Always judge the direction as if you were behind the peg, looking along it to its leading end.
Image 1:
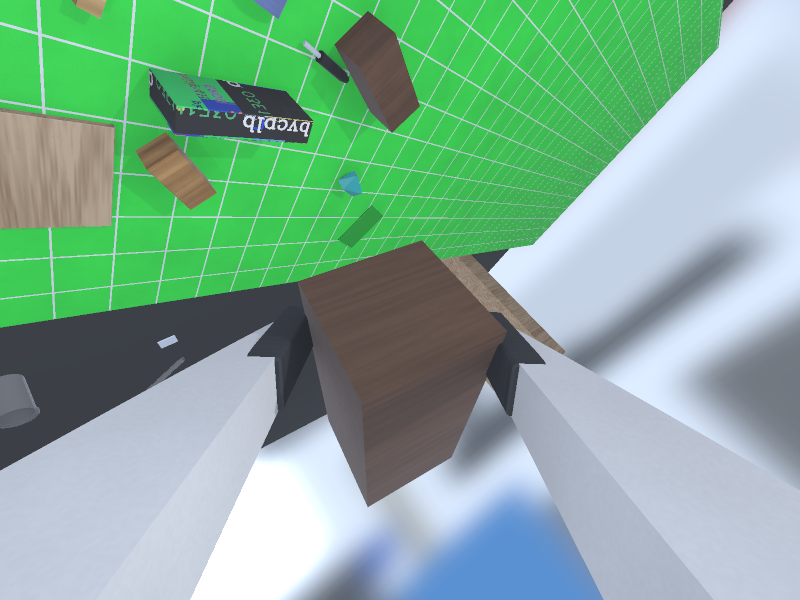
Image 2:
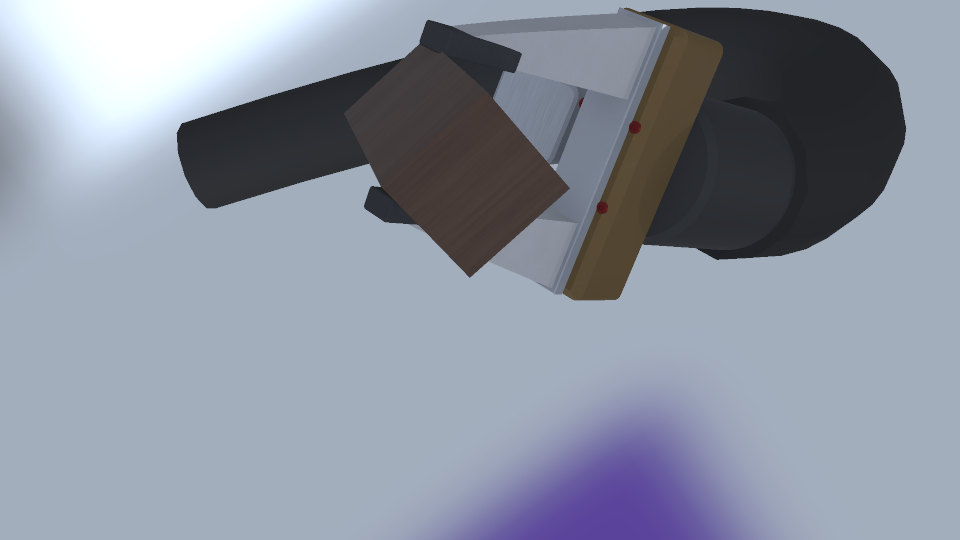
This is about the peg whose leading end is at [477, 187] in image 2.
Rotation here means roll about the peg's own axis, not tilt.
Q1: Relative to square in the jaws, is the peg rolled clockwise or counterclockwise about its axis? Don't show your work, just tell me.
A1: counterclockwise
